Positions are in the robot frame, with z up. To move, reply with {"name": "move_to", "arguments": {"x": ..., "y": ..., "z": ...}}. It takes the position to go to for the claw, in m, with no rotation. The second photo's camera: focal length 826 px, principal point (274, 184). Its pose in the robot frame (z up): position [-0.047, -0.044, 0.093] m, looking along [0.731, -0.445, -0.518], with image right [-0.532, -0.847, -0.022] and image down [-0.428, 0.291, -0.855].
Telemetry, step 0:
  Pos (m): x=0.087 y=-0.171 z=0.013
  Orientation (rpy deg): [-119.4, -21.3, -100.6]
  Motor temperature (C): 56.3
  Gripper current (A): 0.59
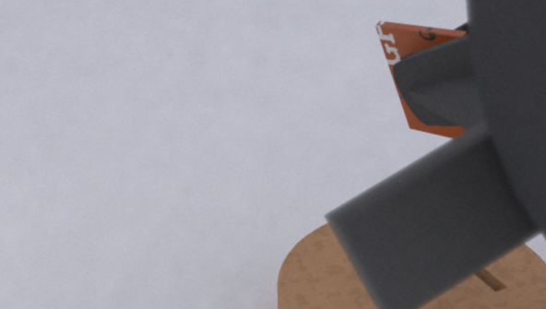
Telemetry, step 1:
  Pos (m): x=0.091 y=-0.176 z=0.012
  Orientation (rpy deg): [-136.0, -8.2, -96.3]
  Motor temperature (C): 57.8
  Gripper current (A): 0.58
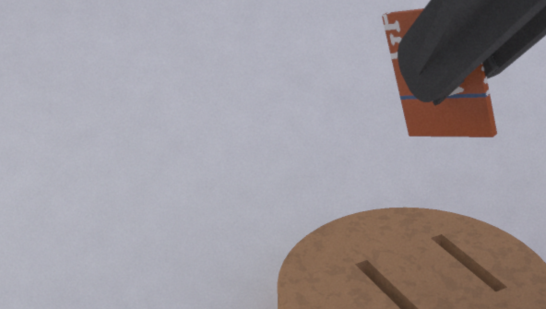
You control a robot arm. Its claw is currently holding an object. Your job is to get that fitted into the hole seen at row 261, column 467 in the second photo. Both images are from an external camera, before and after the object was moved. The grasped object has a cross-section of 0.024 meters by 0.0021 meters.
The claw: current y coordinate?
-0.176

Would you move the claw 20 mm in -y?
{"name": "move_to", "arguments": {"x": 0.091, "y": -0.196, "z": 0.012}}

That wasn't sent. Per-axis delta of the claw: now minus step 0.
x=0.004 y=-0.005 z=-0.001
